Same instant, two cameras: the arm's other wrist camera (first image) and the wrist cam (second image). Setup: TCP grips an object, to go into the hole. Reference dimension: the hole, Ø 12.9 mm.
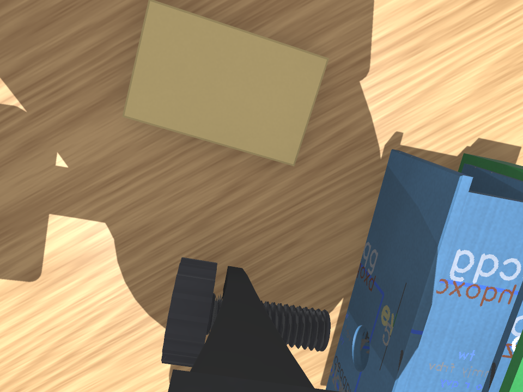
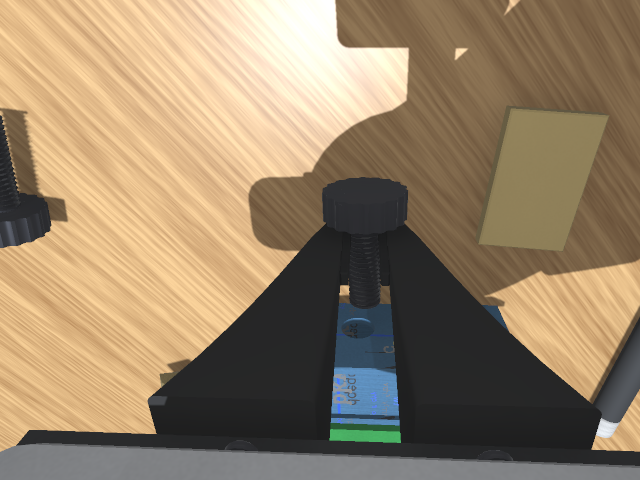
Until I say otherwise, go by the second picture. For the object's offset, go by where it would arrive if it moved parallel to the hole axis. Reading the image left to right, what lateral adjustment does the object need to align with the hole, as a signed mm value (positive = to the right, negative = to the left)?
-3 mm
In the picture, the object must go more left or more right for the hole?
More left
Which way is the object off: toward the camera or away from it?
Away from the camera, 2 mm.
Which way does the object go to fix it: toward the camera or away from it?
Toward the camera, 2 mm.
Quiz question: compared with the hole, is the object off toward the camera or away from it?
Away from it
